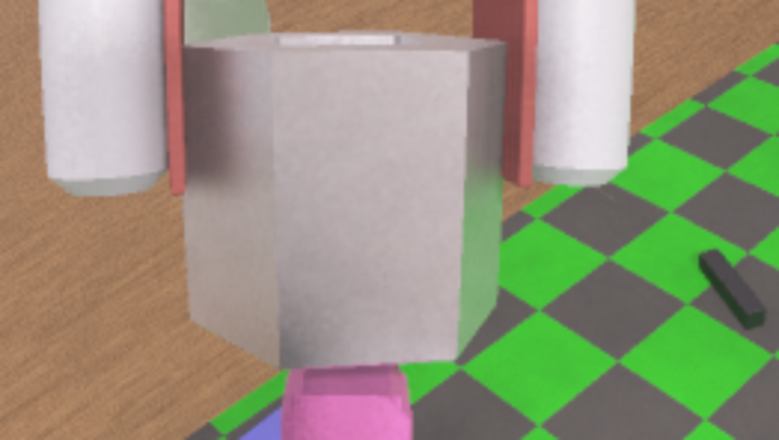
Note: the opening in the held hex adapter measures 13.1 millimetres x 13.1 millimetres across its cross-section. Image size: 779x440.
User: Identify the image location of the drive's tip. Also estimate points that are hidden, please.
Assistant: (346, 378)
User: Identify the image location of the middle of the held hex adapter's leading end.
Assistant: (346, 313)
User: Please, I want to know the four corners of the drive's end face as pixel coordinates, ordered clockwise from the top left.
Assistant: (297, 358), (396, 359), (401, 400), (291, 398)
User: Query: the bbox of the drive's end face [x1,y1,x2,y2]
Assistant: [291, 358, 401, 400]
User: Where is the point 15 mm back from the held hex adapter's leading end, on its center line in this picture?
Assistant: (346, 166)
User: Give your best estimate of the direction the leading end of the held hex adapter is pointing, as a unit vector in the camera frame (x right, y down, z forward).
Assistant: [0.00, 0.89, 0.45]
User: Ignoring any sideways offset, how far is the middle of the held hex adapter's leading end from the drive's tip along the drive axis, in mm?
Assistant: 6.1 mm
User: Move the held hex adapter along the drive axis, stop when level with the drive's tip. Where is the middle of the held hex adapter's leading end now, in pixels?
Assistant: (346, 369)
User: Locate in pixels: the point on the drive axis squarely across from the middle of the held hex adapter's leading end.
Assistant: (347, 320)
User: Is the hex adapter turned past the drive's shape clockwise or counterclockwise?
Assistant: counterclockwise
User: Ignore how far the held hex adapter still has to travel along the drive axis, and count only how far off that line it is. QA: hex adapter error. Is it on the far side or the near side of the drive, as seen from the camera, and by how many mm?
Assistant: Far side, 2.2 mm
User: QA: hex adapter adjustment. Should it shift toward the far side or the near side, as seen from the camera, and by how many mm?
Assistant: Near side, 2.2 mm
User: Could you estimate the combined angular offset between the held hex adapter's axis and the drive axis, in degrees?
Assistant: 1°
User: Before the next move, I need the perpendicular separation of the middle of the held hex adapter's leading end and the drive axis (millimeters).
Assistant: 2.2 mm
